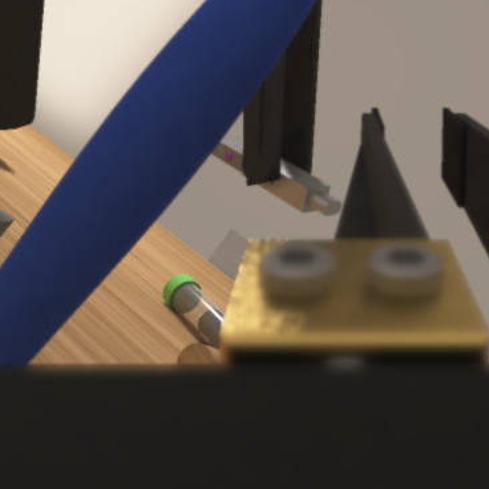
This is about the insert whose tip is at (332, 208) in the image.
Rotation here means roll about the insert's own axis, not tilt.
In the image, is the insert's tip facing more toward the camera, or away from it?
toward
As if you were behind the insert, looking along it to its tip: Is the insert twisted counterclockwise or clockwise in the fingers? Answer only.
clockwise
